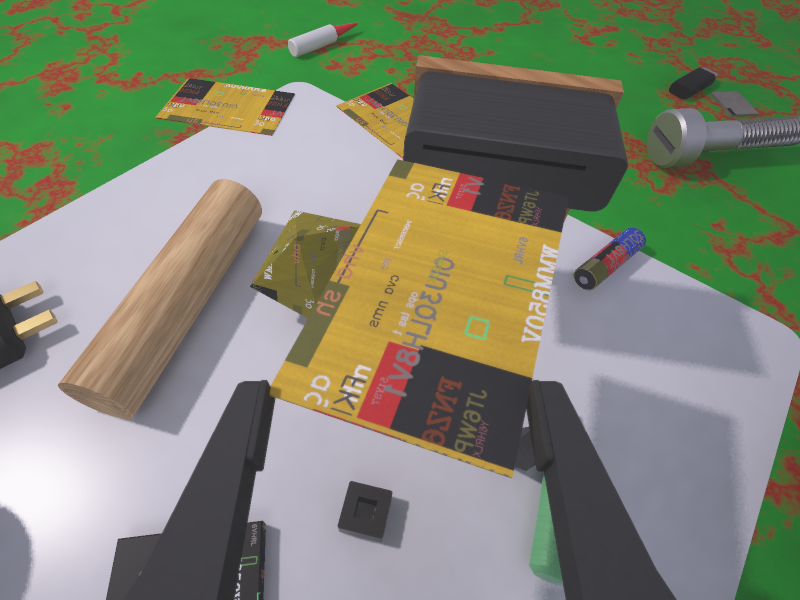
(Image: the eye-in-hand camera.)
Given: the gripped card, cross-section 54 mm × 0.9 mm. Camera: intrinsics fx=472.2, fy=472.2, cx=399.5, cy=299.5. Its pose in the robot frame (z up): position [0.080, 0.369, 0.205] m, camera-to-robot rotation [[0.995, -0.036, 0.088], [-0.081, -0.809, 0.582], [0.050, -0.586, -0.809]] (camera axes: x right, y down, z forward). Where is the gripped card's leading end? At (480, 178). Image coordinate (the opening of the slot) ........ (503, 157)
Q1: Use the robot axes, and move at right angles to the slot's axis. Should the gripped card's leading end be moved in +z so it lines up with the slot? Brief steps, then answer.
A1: Move right ≈ 7.1 mm, along [0.96, -0.22, 0.16]
Move away from the camera ≈ 5.3 mm, along [0.16, -0.04, -0.99]
z: 7.1 × 0.16 + 5.3 × -0.99 = -4.1 mm
=> no
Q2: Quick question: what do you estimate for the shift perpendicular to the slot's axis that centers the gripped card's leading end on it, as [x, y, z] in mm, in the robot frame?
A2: [7.7, -1.8, -4.1]
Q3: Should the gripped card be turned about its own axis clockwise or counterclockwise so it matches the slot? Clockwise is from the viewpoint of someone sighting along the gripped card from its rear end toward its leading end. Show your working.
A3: Across its leading end, its midline runs from (401, 160) to (563, 196)
Matched to the slot, that would run from (401, 157) to (562, 199)
So it's rolled about 3° counterclockwise
=> clockwise
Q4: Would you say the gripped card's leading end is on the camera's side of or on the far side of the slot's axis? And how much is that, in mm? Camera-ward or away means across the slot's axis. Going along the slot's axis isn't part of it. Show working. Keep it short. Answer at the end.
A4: Leading end at (480, 178), slot at (503, 157)
Gap along the axis ≈ 17.5 mm
Pushed straight in, it lands at (482, 144)
Its miss has a component of 13.6 px towards the camera
Scale that way ≈ 2.56 px/mm
Offset = 13.6 / 2.56 = 5.3 mm
=> 5.3 mm to the camera's side
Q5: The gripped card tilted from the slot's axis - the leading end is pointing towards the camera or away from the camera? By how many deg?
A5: 1 degree away
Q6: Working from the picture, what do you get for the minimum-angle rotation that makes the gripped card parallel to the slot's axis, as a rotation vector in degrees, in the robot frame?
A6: [0, 0, 11]
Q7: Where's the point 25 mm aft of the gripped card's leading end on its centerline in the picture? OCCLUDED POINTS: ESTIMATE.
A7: (459, 233)
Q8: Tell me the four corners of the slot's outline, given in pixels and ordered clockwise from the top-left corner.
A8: (424, 144), (584, 166), (582, 170), (424, 149)
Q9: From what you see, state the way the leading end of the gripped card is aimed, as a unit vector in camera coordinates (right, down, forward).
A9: [0.33, -0.76, 0.56]
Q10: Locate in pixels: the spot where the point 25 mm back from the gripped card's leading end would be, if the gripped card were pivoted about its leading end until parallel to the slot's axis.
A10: (475, 236)
